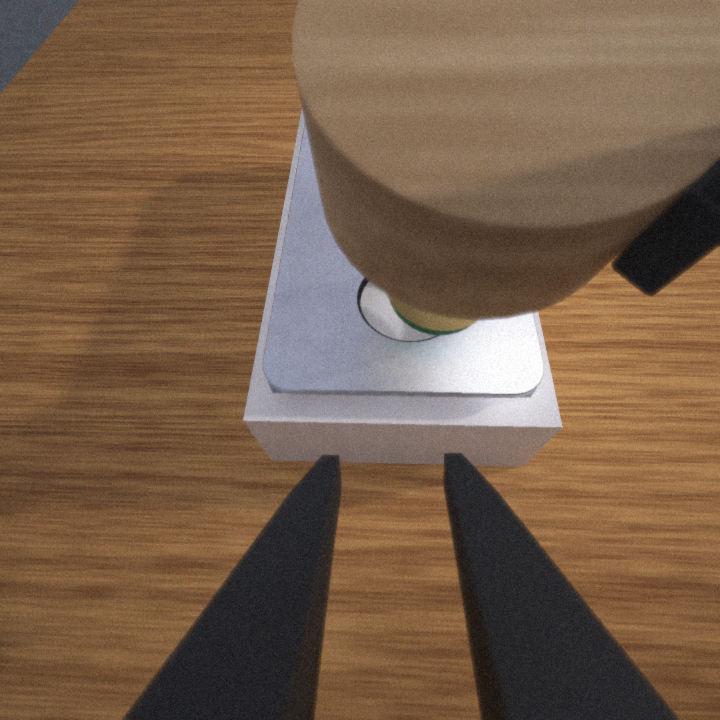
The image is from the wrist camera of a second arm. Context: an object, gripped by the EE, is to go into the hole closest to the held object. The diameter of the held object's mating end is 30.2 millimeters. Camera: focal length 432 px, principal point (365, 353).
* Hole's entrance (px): (409, 297)
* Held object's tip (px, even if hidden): (437, 289)
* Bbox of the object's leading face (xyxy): [390, 247, 485, 334]
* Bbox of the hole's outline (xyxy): [360, 260, 459, 338]
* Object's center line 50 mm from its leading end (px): (472, 175)
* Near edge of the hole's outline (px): (402, 338)
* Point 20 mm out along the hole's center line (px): (413, 251)
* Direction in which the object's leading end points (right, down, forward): [0.03, 0.28, 0.96]
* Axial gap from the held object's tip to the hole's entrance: 4.9 mm
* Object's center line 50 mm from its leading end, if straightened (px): (466, 129)
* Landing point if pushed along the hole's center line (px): (435, 299)
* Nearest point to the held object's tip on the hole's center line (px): (410, 287)
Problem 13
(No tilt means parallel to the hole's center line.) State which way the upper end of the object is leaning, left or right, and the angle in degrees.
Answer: Right, 2 degrees
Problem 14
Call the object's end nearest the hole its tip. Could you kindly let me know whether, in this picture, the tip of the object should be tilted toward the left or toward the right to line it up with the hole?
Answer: The tip should be tilted toward the right.
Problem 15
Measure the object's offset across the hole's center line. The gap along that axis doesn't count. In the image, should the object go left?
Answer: Yes
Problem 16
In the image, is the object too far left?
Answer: No
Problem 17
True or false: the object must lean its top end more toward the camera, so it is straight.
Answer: False
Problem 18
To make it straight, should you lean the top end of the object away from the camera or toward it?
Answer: away
